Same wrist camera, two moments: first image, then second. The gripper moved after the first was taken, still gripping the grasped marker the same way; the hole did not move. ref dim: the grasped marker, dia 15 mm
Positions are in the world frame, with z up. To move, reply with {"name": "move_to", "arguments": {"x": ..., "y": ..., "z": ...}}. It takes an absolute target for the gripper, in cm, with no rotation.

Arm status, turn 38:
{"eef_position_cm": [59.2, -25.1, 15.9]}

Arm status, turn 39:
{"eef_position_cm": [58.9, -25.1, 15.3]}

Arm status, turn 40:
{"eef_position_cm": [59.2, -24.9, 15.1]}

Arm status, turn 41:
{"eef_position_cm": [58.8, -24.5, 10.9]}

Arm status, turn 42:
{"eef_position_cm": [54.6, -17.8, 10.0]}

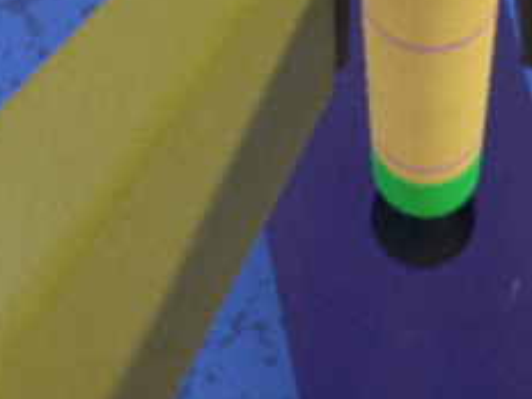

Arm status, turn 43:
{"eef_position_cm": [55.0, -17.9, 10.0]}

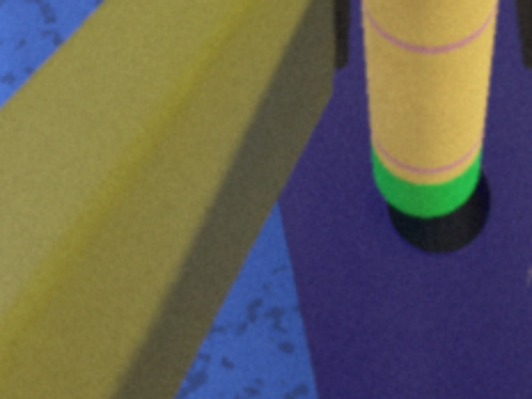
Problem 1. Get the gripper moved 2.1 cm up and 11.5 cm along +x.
{"name": "move_to", "arguments": {"x": 66.5, "y": -17.9, "z": 12.1}}
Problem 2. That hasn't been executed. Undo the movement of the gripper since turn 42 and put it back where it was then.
{"name": "move_to", "arguments": {"x": 54.6, "y": -17.8, "z": 10.0}}
